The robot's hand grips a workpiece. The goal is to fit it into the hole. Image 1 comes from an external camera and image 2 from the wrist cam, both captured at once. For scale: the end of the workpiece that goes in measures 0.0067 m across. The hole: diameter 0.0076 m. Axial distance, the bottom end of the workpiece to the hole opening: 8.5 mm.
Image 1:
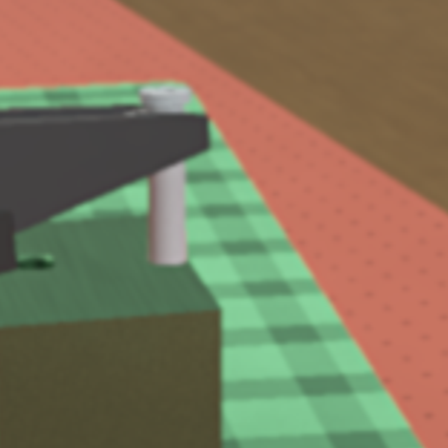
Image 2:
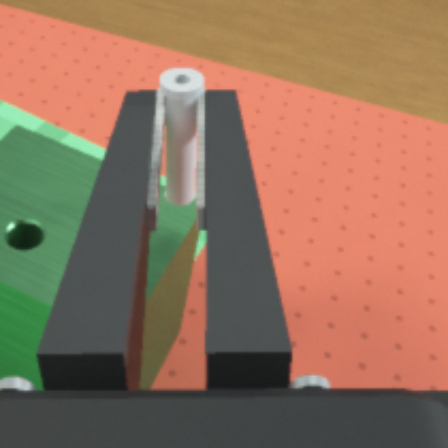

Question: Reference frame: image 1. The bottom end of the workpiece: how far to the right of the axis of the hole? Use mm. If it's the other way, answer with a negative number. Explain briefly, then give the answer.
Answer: Lower end at (167, 260), hole at (34, 262)
Gap along the axis ≈ 8.5 mm
Pushed straight in, it lands at (167, 305)
Its miss has a component of 132.5 px to the right
Scale that way ≈ 5.49 px/mm
Offset = 132.5 / 5.49 = 24.1 mm
Answer: 24.1
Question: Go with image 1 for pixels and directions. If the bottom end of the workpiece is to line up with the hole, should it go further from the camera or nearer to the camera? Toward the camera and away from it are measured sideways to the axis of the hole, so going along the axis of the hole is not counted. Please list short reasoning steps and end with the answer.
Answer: Image 1: lower end at (167, 260), hole at (34, 262)
Image 2: lower end at (179, 195), hole at (25, 234)
Let g be the gap along the axis, d the offset away from image 1's camera, and s the offset to the right in image 1
s ≈ 24.1 mm
In image 1 it looks 0.0 mm out along the axis: 0.94 g + 0.35 d - 0.01 s = 0.0
In image 2 it looks 33.0 mm across the axis (right is positive): -0.7 d + 0.71 s = 33.0
Solving: g = 8.7 mm, d = -22.7 mm
Answer: Further
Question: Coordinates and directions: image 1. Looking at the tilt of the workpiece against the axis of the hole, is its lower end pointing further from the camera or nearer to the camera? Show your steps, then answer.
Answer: If it were straight, the workpiece would be seen about 70° from end-on
It's seen about 77° from end-on
Its top leans 77 - 70 = 7° further from the camera, so its lower end points nearer to the camera
Answer: Nearer
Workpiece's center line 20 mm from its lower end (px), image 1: (165, 148)
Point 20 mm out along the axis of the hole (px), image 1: (32, 160)
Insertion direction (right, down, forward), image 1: [0.02, 0.97, 0.25]
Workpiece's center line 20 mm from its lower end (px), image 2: (181, 121)
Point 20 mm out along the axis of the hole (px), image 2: (26, 165)
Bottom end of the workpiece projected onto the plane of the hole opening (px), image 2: (175, 222)
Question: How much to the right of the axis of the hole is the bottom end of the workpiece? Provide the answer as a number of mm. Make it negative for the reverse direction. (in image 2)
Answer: 32.4
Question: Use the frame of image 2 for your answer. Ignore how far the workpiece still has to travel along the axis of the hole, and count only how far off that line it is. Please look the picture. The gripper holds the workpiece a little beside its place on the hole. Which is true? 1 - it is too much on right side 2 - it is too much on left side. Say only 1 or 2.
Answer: 1
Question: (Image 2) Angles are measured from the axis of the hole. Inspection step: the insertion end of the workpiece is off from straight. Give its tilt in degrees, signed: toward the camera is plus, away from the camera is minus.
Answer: 4°
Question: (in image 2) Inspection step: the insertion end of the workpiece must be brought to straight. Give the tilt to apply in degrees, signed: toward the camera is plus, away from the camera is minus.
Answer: -4°
